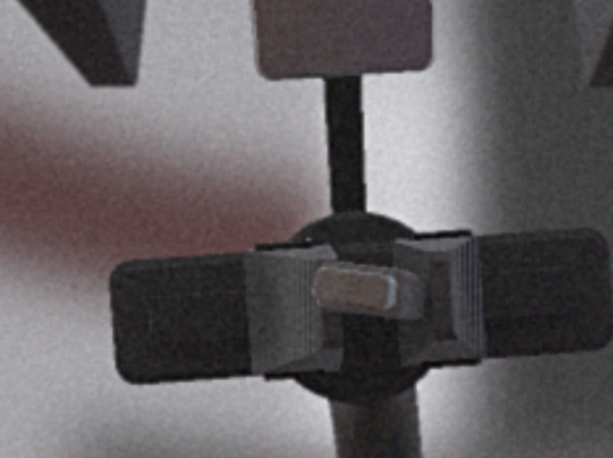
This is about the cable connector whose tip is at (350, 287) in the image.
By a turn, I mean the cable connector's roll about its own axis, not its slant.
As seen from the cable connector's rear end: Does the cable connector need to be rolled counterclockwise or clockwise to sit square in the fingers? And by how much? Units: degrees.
clockwise, 12°
